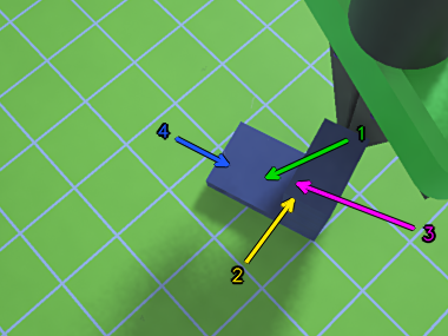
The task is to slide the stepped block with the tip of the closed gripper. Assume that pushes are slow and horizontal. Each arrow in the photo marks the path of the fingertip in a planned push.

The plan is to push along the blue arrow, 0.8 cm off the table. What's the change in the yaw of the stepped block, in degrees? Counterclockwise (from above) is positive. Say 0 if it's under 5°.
0
